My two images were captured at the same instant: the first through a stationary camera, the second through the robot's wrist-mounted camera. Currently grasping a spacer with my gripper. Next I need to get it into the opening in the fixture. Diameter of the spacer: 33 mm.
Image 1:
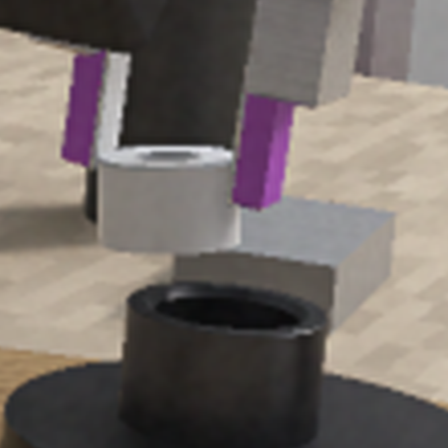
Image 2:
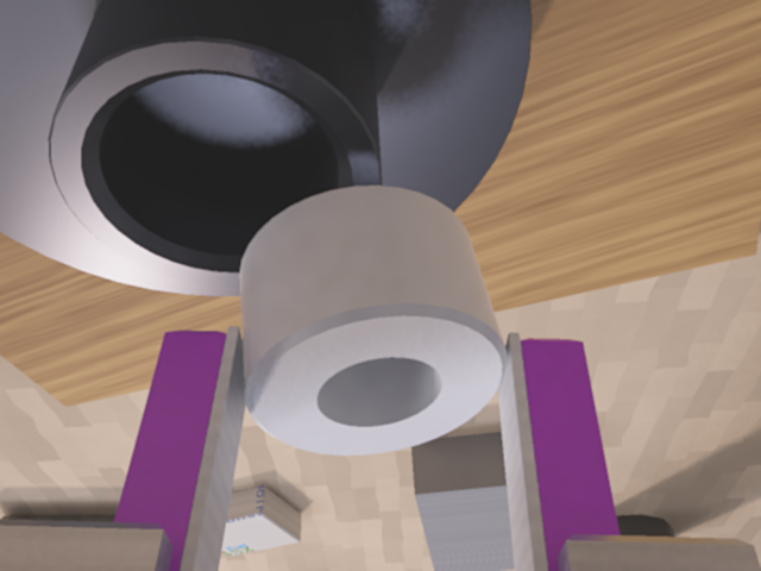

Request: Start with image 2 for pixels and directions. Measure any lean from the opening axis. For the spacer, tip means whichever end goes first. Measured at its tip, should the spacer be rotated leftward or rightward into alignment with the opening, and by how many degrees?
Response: Rightward, 7°
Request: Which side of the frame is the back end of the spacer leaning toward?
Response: Right
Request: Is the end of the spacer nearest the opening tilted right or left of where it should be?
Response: left
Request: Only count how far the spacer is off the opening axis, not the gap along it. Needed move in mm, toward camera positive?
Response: 5.5 mm
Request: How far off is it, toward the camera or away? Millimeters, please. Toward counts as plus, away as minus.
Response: -5.5 mm
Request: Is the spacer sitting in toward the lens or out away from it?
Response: out
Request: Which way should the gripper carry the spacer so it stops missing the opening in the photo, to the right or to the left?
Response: It should carry it to the left.
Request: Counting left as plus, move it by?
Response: 20.0 mm
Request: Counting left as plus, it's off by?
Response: -20.0 mm
